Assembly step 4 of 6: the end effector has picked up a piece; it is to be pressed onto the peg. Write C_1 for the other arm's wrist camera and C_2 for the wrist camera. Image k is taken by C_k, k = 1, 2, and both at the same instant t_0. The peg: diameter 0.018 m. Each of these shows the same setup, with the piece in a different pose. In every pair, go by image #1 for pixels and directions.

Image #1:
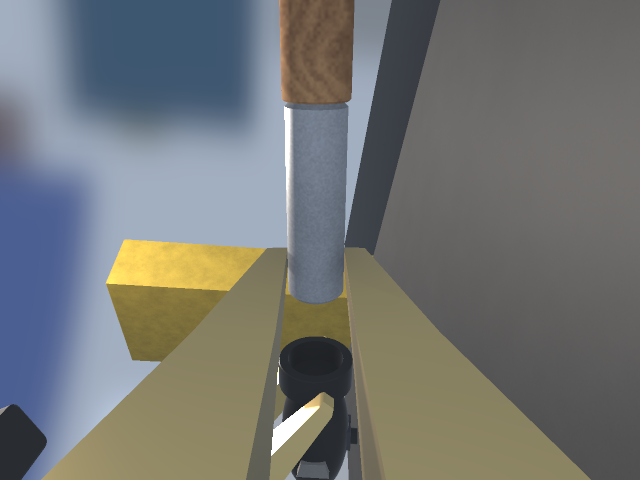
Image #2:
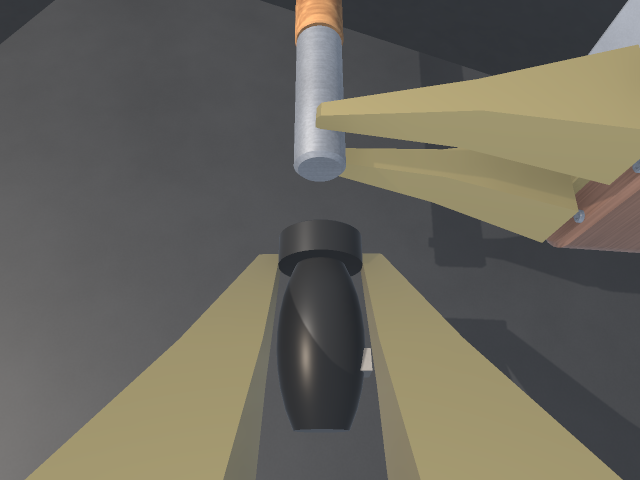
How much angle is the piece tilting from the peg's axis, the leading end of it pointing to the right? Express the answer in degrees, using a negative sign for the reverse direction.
0
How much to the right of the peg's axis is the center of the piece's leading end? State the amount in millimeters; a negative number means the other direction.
0.0
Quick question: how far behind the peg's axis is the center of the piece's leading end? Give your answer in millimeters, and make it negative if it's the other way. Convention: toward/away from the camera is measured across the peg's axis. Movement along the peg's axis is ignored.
0.0
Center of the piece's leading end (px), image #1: [315, 357]
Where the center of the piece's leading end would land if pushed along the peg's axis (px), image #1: [315, 292]
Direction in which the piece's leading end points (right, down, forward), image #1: [0.00, -0.93, -0.38]
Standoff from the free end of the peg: 25.9 mm

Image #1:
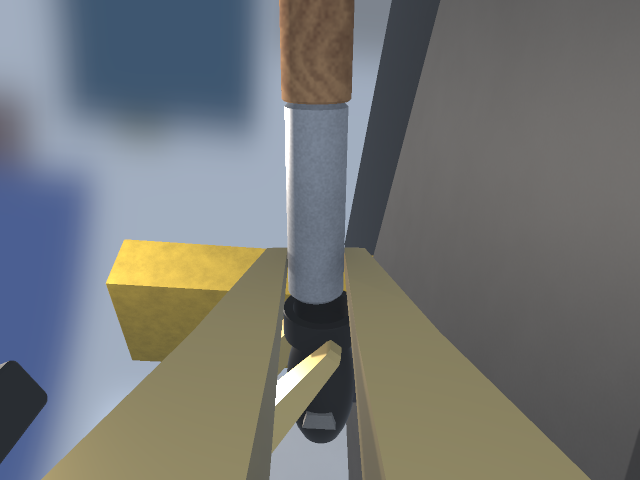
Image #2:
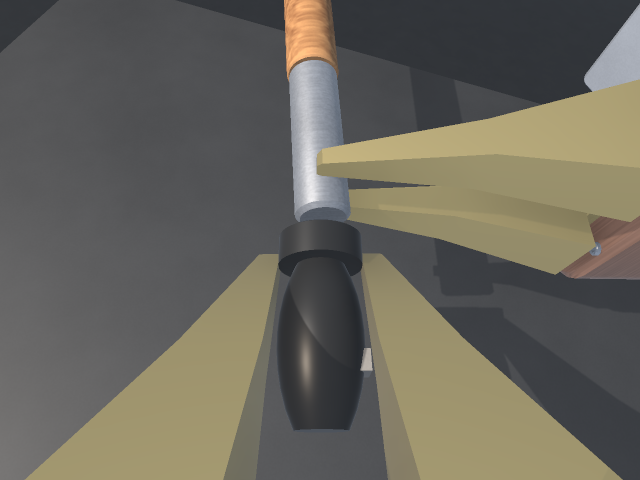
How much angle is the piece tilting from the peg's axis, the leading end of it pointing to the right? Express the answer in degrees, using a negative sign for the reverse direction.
0
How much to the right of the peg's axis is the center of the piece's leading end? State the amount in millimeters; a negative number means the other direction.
2.0
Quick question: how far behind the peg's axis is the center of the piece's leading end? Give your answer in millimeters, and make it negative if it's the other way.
1.2
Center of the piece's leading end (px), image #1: [321, 306]
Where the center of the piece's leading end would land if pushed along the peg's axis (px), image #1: [321, 290]
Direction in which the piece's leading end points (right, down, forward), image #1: [0.00, -0.90, -0.43]
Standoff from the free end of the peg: 5.9 mm

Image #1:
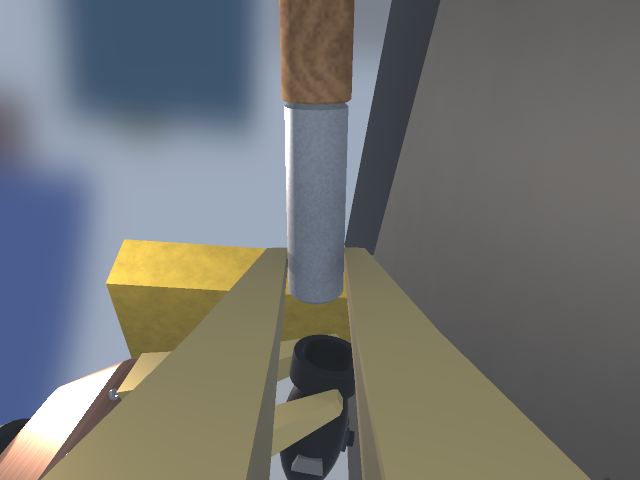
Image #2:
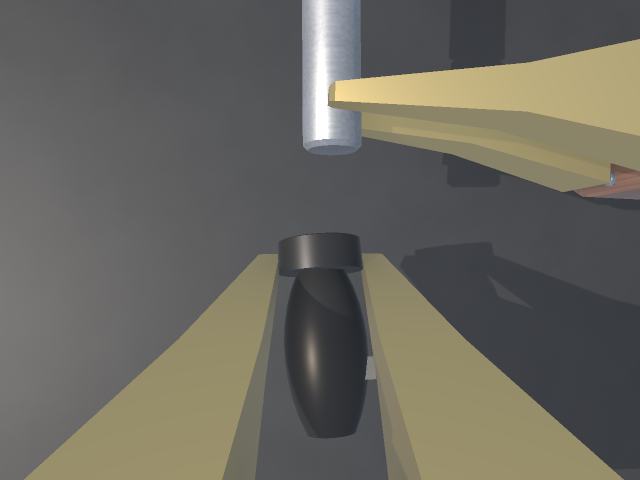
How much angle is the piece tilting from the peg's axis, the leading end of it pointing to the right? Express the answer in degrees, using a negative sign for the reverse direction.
10
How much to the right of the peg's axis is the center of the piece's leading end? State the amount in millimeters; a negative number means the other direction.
4.9
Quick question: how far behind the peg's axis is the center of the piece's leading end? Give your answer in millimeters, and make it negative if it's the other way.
4.1
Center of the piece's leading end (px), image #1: [329, 354]
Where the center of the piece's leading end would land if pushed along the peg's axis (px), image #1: [330, 286]
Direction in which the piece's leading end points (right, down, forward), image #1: [0.17, -0.93, -0.33]
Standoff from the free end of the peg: 27.5 mm
